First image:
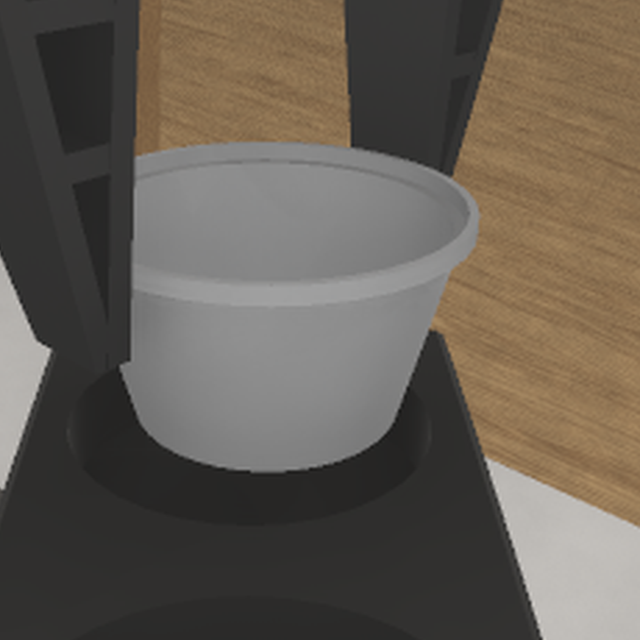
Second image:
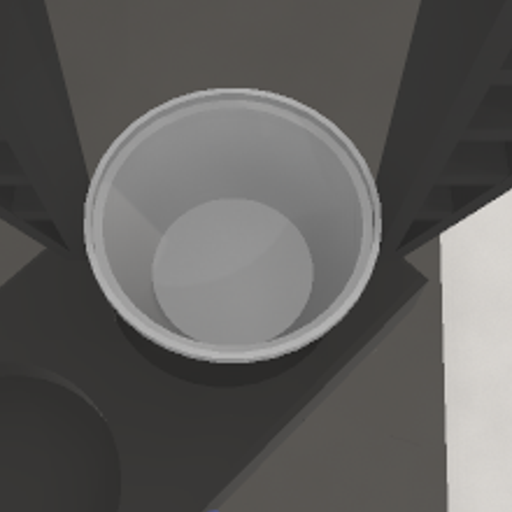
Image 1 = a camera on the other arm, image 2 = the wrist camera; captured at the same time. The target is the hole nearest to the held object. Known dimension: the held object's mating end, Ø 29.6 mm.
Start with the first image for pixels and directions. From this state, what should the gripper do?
It's lined up and straight, so slide it straight in.
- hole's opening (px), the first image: (249, 419)
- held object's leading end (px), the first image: (266, 400)
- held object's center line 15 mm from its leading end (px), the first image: (267, 279)
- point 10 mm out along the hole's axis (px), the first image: (249, 341)
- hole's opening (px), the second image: (225, 270)
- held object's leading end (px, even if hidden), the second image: (232, 272)
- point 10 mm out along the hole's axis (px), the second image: (224, 248)
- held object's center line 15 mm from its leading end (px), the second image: (232, 238)
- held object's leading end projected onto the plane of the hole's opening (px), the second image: (232, 277)
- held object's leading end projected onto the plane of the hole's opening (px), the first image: (266, 419)
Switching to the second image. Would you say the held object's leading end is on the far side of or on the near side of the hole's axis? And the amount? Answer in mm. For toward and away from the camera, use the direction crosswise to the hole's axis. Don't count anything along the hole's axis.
1.4 mm to the near side
